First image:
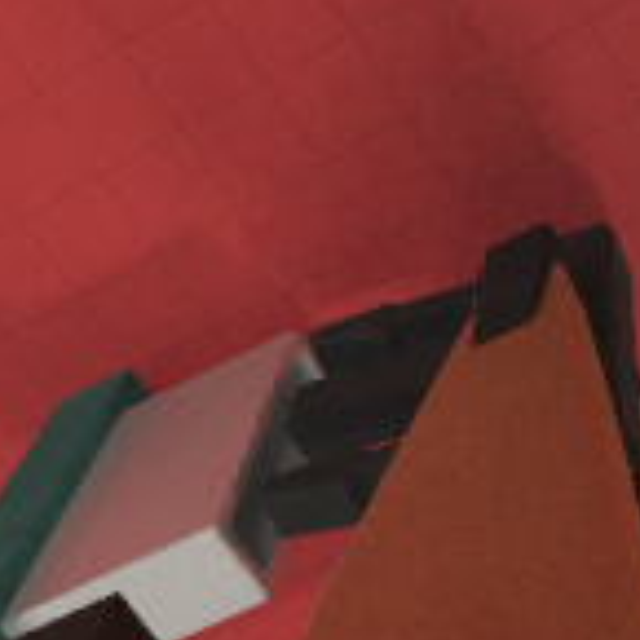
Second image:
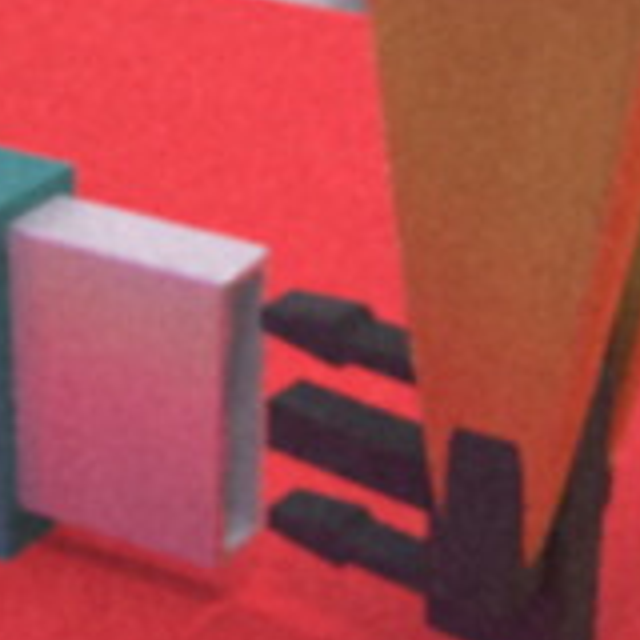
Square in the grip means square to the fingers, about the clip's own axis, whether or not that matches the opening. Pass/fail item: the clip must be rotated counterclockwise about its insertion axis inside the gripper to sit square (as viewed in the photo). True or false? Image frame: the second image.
False
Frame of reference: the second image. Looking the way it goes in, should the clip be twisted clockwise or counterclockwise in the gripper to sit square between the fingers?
It should be twisted clockwise in the gripper.
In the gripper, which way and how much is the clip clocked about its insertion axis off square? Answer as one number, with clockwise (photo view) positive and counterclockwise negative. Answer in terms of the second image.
-3.4°
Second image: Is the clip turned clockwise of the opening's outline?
No.
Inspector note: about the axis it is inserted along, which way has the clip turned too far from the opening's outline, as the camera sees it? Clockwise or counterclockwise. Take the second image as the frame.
counterclockwise
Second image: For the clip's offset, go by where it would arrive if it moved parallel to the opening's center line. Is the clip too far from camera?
Yes
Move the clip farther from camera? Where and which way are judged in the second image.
No
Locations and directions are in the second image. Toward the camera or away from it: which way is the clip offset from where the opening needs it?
Away
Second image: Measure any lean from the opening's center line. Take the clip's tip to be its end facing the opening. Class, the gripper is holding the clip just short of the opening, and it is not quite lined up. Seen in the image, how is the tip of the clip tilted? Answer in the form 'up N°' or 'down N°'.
up 4.6°
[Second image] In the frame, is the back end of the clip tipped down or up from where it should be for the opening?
down
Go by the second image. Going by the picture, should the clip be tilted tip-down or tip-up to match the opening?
tip-down
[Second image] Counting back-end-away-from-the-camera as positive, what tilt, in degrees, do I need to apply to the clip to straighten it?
8.1 degrees
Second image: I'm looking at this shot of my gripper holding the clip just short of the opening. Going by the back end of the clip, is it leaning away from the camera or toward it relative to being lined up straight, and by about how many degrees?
Toward the camera, 8.1°
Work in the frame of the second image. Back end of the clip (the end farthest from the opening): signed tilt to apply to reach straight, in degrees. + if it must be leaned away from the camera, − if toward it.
8.1°
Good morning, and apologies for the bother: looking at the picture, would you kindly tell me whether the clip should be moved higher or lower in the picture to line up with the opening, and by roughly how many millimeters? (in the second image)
Lower, by 1.5 mm
